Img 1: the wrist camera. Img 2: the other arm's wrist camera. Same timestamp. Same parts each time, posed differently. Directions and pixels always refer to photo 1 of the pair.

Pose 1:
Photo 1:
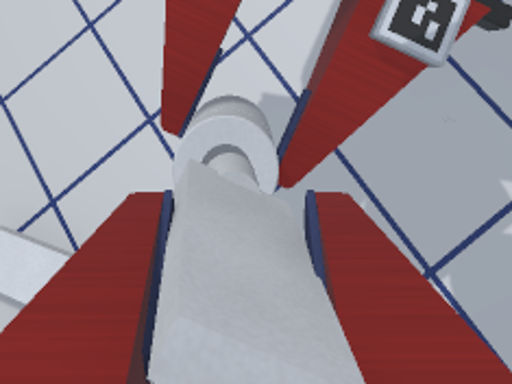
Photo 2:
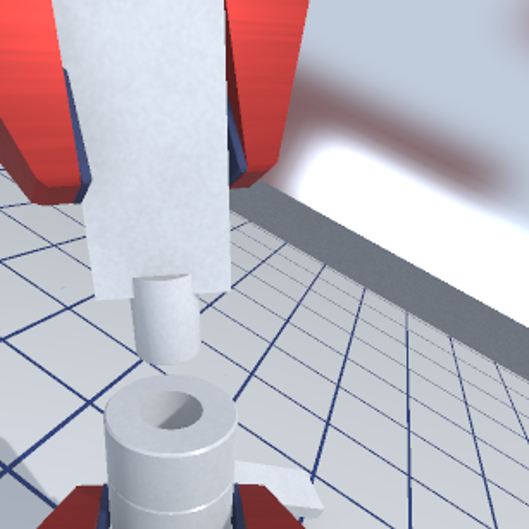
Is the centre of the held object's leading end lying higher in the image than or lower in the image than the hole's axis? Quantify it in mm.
1.1 mm higher
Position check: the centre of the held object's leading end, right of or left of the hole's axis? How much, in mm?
0.9 mm right
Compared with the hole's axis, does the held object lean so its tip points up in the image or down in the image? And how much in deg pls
2 deg up

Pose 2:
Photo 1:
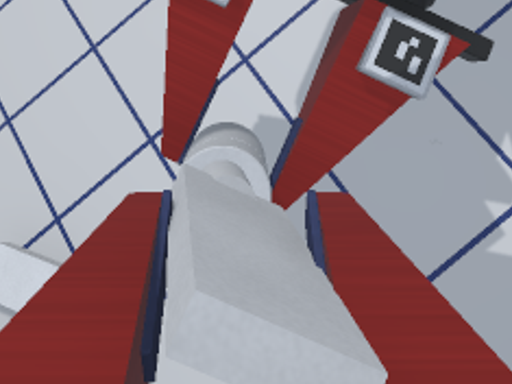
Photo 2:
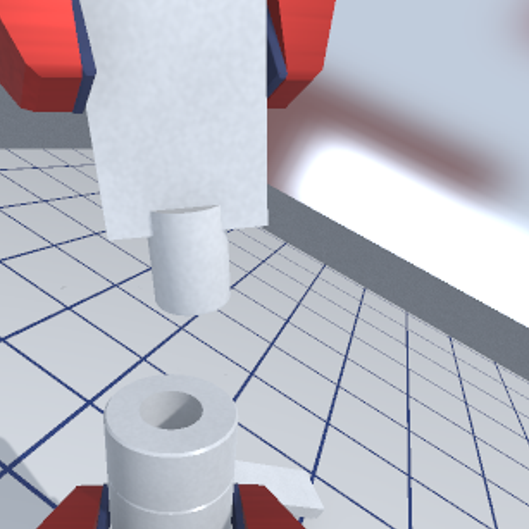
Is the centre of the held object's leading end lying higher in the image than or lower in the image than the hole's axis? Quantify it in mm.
7.7 mm higher
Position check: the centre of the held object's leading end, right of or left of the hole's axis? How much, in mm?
0.5 mm right
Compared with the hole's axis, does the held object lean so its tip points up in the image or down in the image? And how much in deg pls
0 deg

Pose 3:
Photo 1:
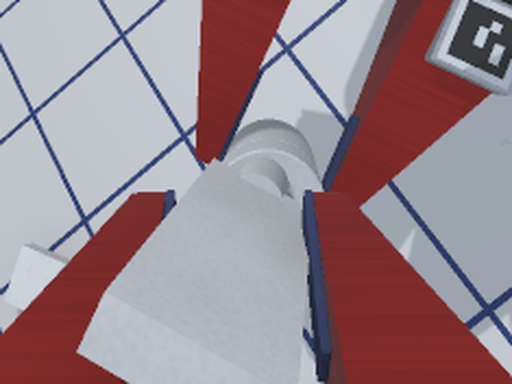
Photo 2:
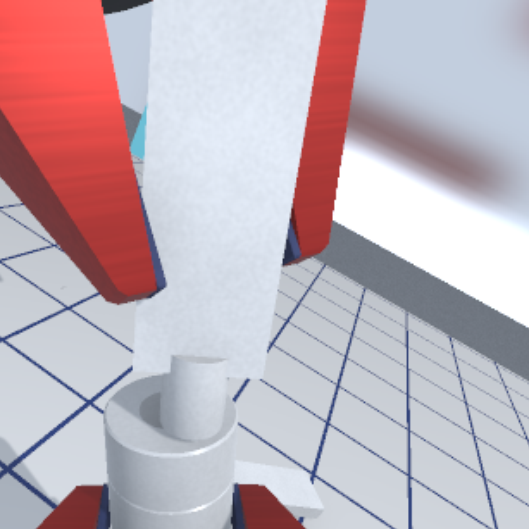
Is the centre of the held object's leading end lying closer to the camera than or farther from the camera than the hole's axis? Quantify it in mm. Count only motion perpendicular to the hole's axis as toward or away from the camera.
4.9 mm closer
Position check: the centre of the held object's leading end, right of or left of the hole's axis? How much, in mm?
1.3 mm left
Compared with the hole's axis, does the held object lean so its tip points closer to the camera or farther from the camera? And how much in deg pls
1 deg closer

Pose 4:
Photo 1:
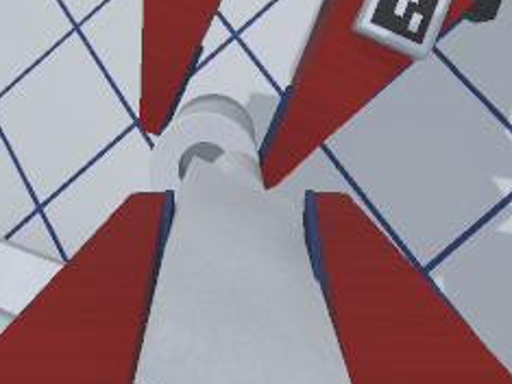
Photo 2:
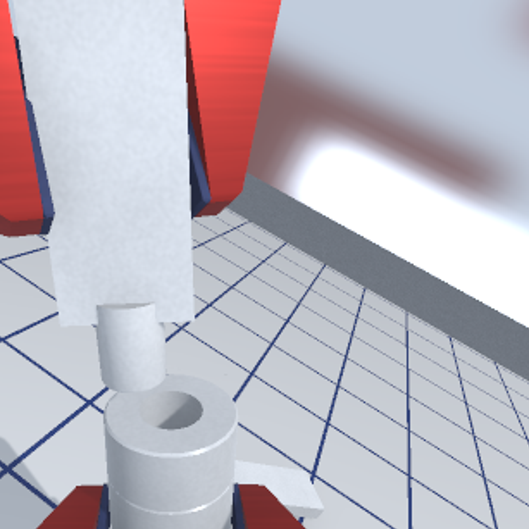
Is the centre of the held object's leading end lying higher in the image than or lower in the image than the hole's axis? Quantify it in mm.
0.3 mm higher
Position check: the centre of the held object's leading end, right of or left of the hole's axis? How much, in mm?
6.2 mm right
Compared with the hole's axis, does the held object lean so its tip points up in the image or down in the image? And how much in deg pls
4 deg up

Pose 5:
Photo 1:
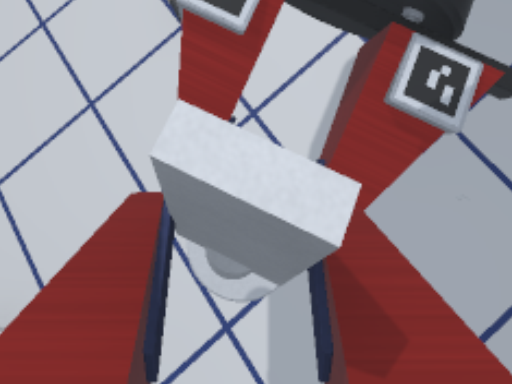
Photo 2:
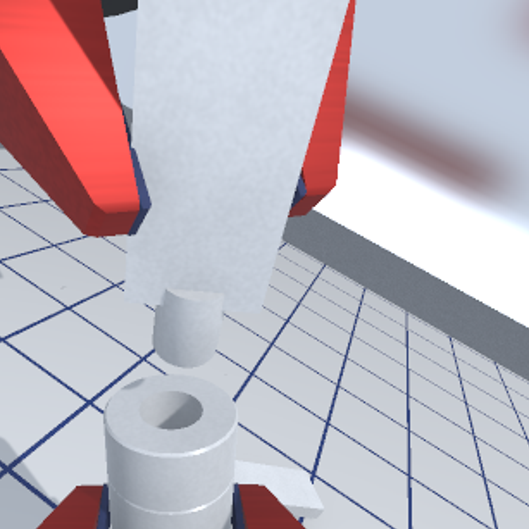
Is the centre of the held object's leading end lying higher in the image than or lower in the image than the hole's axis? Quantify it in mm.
0.8 mm higher
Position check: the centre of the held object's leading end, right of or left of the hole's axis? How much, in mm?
1.8 mm left
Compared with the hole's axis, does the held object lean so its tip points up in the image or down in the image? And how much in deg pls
17 deg down

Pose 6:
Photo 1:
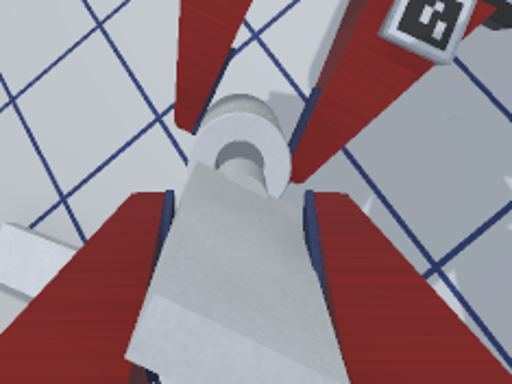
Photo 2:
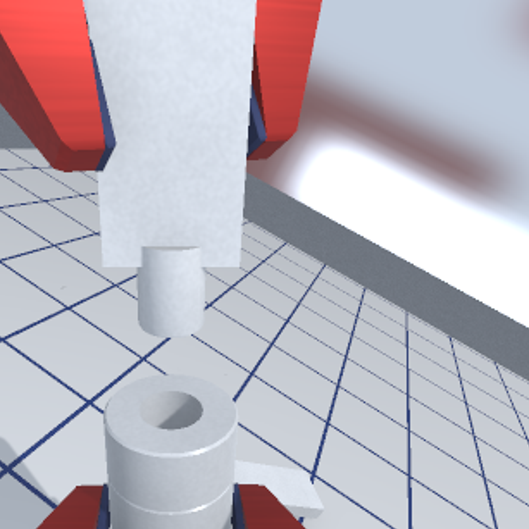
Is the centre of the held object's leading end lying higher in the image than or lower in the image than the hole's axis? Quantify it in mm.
0.0 mm
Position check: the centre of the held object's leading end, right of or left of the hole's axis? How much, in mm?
0.0 mm
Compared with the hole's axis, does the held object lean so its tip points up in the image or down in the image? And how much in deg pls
0 deg
